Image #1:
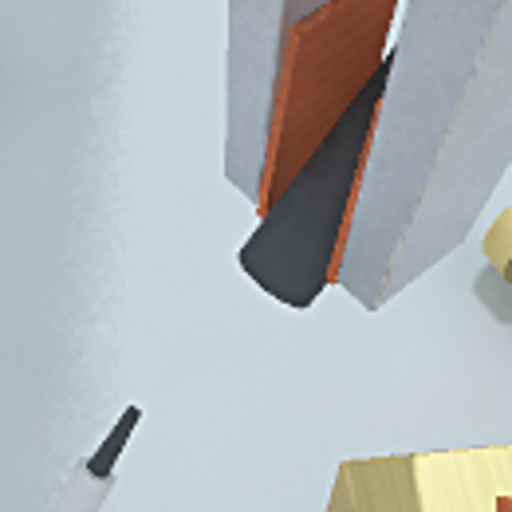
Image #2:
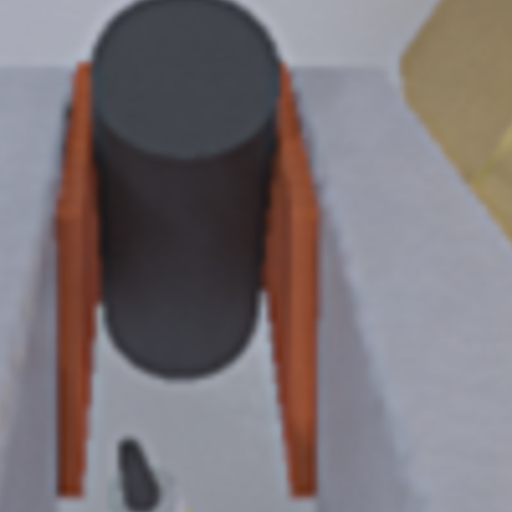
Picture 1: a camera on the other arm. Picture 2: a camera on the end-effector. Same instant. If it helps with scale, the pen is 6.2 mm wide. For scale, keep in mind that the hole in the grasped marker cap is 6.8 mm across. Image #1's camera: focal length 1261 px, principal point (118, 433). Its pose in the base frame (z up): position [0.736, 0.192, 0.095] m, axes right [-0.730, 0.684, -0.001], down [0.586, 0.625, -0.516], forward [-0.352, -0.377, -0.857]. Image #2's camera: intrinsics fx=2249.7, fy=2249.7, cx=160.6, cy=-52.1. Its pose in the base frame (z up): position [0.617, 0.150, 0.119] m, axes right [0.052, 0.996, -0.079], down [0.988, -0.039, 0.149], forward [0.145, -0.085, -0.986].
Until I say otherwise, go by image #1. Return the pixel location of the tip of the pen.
(135, 410)

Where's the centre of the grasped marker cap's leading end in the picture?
(272, 280)

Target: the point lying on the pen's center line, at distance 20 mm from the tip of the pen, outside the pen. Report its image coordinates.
(216, 279)

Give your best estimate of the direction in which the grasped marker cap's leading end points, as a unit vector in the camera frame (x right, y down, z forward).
[-0.54, 0.71, 0.45]

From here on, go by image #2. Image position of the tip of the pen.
(128, 449)

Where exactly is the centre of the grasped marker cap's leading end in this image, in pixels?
(180, 308)

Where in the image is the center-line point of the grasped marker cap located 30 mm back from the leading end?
(185, 82)

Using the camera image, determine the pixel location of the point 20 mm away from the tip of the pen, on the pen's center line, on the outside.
(97, 342)

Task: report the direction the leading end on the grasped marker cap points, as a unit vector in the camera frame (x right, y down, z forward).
[0.00, 0.54, 0.84]

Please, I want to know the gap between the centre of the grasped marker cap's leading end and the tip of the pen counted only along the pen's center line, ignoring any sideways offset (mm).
24 mm

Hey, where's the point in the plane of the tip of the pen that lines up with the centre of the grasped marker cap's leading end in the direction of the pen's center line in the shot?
(208, 441)

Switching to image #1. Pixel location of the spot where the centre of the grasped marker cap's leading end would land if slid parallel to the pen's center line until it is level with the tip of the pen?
(170, 439)

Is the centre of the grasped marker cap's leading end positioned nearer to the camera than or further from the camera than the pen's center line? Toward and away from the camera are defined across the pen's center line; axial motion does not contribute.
Nearer

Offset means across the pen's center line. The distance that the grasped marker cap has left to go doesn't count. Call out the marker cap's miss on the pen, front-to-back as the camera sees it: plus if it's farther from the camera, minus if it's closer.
-2 mm

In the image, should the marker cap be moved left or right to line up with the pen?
Left

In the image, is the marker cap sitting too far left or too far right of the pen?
Right

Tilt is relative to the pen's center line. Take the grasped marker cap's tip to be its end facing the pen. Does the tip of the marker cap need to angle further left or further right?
Further right

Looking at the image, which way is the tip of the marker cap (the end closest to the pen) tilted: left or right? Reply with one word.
left

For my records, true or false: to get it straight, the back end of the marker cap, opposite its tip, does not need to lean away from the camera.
False

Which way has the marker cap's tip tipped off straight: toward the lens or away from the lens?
Away from the lens, by 2.4°.

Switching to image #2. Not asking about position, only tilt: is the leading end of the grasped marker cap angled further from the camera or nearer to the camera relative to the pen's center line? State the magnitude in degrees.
Further, 1.7°

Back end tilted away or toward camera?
toward
